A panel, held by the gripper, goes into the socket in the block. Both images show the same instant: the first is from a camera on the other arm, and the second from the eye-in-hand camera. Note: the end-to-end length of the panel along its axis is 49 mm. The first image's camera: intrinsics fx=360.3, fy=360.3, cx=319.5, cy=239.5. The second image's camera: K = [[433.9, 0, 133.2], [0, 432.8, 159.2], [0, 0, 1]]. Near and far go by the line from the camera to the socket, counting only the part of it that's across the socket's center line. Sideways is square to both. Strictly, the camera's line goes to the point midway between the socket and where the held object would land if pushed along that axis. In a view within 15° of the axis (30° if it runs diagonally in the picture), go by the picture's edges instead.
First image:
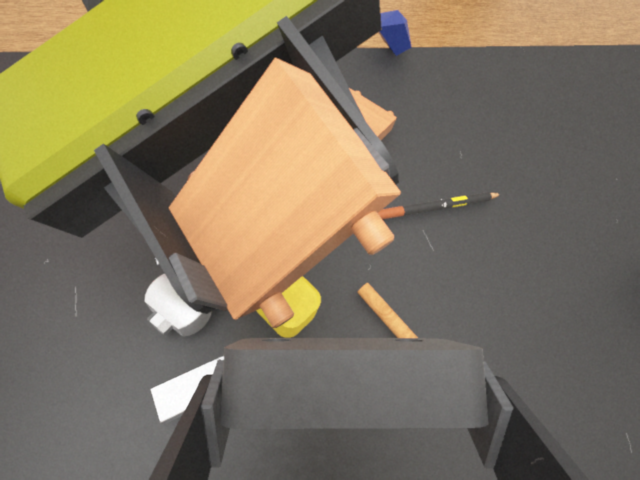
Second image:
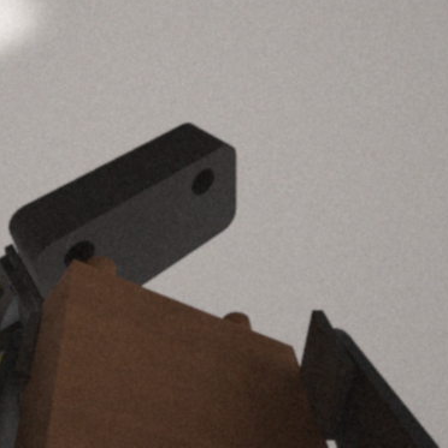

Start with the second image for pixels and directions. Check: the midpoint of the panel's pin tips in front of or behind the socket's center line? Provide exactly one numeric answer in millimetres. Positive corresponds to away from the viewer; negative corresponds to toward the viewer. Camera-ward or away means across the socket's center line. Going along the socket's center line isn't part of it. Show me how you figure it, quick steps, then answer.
The second image: leading end at x=170, y=294, socket at x=145, y=216
The first image: leading end at x=328, y=288, socket at x=342, y=340
Let g be the gap along the axis, d the offset away from the second image's camera, and s the offset downward in the second image
s ≈ 9.3 mm
In the second image it looks 16.5 mm out along the axis: 0.78 g + 0.63 d - 0.03 s = 16.5
In the first image it looks 12.8 mm out along the axis: 1.0 g - 0.07 d - 0.04 s = 12.8
Solving: g = 13.8 mm, d = 9.5 mm
Final answer: 9.5
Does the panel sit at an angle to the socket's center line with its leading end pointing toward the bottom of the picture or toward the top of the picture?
Up
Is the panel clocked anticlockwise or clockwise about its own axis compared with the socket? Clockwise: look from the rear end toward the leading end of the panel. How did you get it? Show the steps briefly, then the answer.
Across its leading end, its midline runs from x=86, y=260 to x=245, y=324
Matched to the socket, that would run from x=78, y=304 to x=266, y=283
So it's rolled about 39° clockwise
Final answer: Clockwise
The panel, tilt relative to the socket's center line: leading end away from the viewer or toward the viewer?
Away
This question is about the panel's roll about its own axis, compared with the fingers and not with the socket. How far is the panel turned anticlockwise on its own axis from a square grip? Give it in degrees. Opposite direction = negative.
-30
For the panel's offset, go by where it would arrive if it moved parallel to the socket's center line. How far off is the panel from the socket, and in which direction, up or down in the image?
9.3 mm down
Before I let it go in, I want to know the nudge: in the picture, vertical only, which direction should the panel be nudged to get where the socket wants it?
Up
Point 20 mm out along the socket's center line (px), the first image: x=342, y=270
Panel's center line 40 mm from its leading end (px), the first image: x=249, y=169
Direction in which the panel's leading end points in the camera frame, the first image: [0.55, 0.81, -0.21]
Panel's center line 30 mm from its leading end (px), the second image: x=184, y=428
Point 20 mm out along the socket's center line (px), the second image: x=200, y=264
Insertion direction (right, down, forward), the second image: [-0.56, -0.43, 0.71]
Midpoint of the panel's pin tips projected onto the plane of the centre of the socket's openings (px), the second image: x=137, y=259
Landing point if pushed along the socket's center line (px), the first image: x=328, y=344
